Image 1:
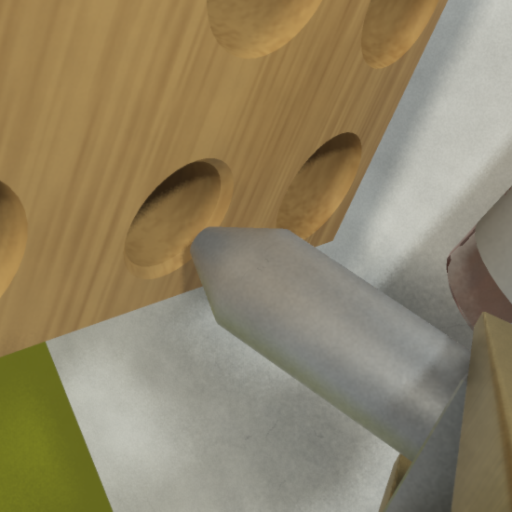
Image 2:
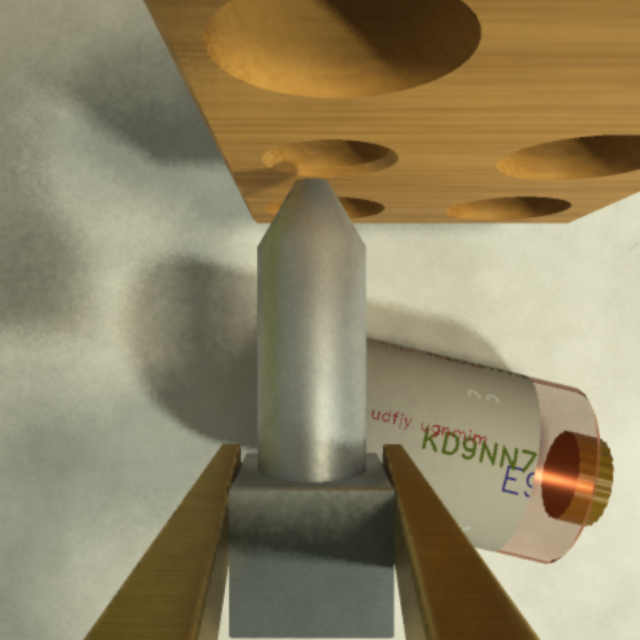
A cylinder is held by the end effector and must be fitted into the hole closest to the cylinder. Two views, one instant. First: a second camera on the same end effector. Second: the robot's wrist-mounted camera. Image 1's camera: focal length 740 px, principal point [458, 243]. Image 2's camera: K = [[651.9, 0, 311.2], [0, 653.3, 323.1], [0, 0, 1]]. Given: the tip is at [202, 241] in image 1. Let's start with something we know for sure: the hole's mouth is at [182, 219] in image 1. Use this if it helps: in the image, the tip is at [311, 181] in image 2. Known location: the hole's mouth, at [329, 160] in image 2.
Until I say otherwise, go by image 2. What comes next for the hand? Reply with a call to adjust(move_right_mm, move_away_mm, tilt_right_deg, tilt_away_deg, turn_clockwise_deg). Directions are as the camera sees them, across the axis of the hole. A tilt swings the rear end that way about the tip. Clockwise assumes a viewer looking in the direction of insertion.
adjust(4.2, -4.3, 0, -2, 0)
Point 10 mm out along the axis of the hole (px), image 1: [216, 244]
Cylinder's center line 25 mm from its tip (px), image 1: [290, 301]
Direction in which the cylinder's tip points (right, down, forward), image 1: [-0.83, -0.53, 0.18]
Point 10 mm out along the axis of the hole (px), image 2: [329, 204]
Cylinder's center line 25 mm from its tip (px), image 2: [311, 289]
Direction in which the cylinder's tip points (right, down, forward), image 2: [0.00, -1.00, -0.02]
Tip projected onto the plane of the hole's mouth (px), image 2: [311, 165]
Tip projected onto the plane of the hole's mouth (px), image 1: [189, 232]
